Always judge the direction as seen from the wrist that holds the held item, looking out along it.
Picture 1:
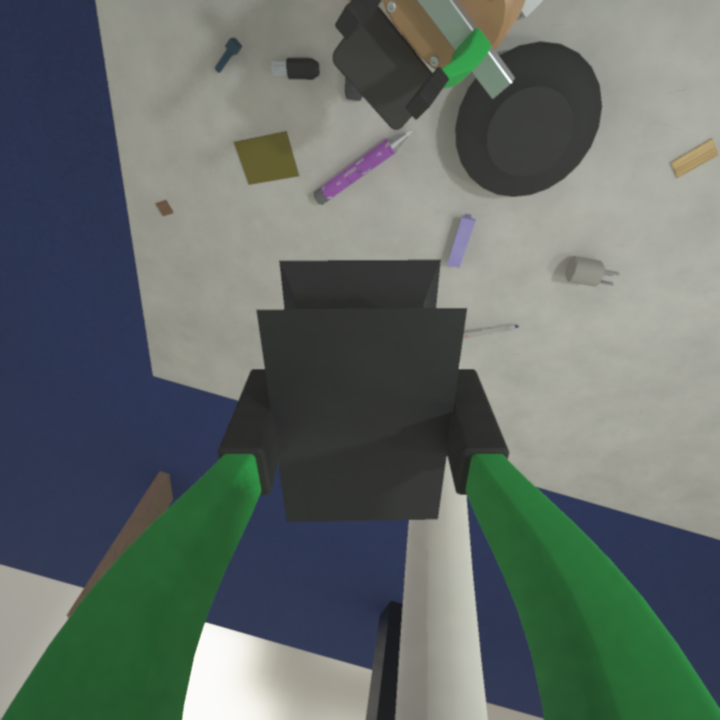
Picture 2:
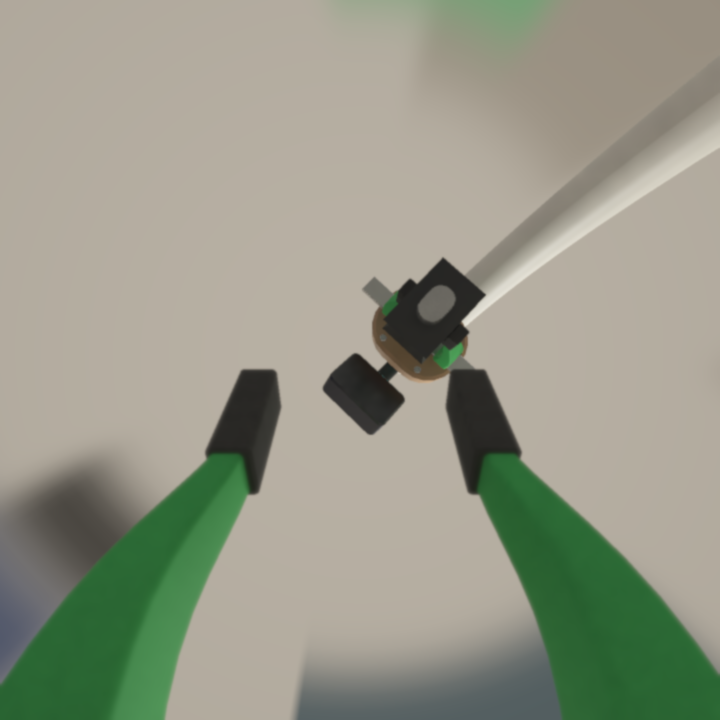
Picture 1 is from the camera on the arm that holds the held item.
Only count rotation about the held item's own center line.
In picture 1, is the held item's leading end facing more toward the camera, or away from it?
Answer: Away

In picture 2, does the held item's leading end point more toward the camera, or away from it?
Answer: Toward

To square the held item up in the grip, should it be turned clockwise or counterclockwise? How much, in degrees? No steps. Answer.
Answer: 0 degrees
